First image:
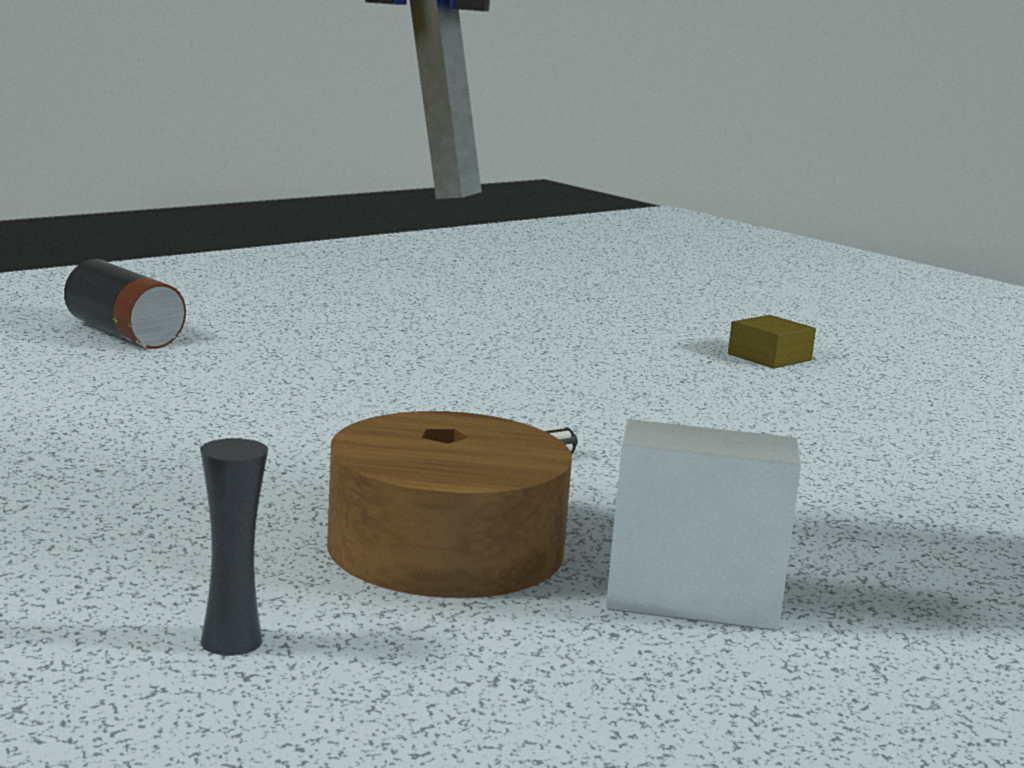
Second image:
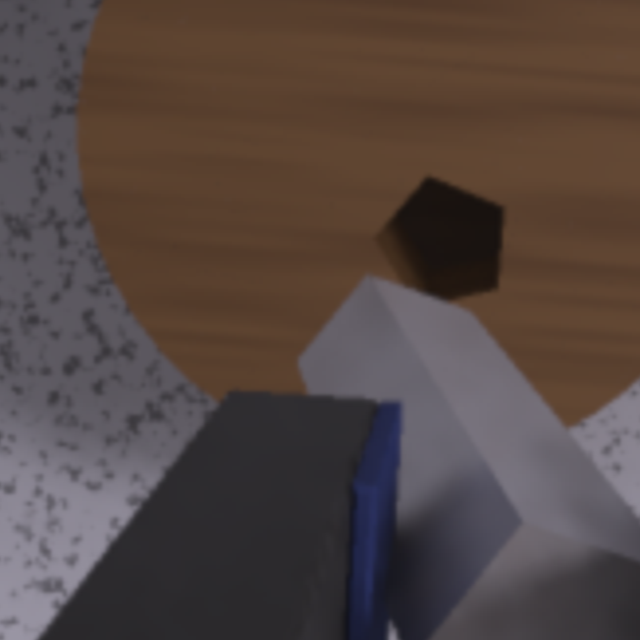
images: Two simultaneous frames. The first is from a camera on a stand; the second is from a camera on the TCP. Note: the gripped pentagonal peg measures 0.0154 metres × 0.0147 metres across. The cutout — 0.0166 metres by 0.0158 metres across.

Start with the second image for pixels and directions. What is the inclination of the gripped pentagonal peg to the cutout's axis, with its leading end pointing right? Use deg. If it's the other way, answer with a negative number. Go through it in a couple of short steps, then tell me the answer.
Leading end at x=391, y=363
50 mm back along its center line: x=476, y=515
If it were straight, that would be at x=331, y=518
The difference has a component of 143.7 px right
At about 15.4 px/mm, that's 143.7 / 15.4 = 9.3 mm
Its back end leans asin(9.3 / 50) = 11° that way, so its leading end points left
So: -11

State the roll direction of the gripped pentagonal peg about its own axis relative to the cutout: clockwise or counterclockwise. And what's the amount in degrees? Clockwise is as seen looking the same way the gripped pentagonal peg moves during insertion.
Counterclockwise, 1°

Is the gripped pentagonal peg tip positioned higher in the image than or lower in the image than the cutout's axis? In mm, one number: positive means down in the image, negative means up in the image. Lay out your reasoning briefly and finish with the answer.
Leading end at x=391, y=363, cutout at x=444, y=243
Gap along the axis ≈ 85.3 mm
Pushed straight in, it lands at x=445, y=224
Its miss has a component of 18.7 px up in the image
Scale that way ≈ 8.08 px/mm
Offset = 18.7 / 8.08 = 2.3 mm
So: -2.3
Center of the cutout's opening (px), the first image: x=443, y=435
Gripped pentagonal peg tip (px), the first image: x=457, y=194
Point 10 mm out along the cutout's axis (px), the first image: x=445, y=408
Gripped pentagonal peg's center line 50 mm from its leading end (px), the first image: x=437, y=40
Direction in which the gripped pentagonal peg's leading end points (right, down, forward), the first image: [0.12, 0.95, 0.28]
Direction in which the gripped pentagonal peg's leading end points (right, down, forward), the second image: [-0.22, -0.10, 0.97]
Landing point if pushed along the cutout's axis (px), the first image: x=443, y=437

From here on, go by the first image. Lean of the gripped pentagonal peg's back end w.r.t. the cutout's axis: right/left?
Left
